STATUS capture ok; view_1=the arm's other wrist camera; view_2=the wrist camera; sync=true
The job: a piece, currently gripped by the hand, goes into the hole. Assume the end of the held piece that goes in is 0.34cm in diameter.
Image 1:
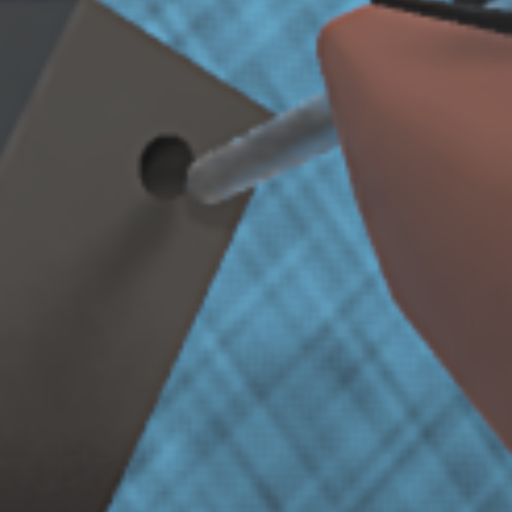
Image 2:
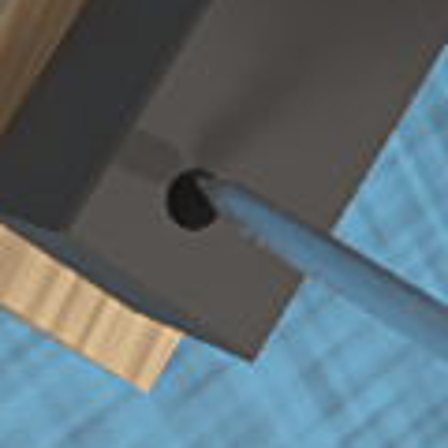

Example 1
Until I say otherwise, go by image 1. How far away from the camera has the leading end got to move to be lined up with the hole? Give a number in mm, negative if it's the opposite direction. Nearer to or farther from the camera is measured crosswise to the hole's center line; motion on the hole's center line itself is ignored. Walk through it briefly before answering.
Image 1: leading end at (187, 190), hole at (167, 166)
Image 2: leading end at (198, 180), hole at (194, 199)
Let g be the gap along the axis, d the offset away from image 1's camera, and s the offset downward in image 1
s ≈ 1.5 mm
In image 1 it looks 1.8 mm out along the axis: 0.52 g + 0.86 d - 0.01 s = 1.8
In image 2 it looks -0.1 mm out along the axis: 0.44 g - 0.9 d + 0.01 s = -0.1
Solving: g = 1.8 mm, d = 1.0 mm
Answer: -1.0
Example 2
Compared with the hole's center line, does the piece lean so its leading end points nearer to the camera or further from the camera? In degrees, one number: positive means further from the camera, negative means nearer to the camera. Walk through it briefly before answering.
Leading end at (187, 190)
20 mm back along its center line: (280, 145)
If it were straight, that would be at (346, 221)
The difference has a component of 66.6 px nearer to the camera
At about 12.62 px/mm, that's 66.6 / 12.62 = 5.3 mm
Its tail end leans asin(5.3 / 20) = 15° that way, so its leading end points further from the camera
Answer: +15
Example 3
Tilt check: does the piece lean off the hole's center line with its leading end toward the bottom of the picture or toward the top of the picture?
Down
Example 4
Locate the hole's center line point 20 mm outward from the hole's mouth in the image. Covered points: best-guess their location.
(320, 193)
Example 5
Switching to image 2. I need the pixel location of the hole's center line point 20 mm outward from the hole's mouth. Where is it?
(317, 230)
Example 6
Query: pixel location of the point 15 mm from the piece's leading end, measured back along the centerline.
(318, 254)
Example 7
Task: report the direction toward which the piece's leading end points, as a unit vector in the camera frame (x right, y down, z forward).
[-0.56, -0.41, 0.72]
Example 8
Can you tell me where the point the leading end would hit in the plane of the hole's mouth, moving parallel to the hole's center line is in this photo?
(188, 178)
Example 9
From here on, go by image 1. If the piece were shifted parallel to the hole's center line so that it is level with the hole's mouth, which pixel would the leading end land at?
(175, 188)
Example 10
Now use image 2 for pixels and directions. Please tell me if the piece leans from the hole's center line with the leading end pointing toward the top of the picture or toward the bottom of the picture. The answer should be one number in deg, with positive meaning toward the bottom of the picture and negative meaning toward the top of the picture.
-12
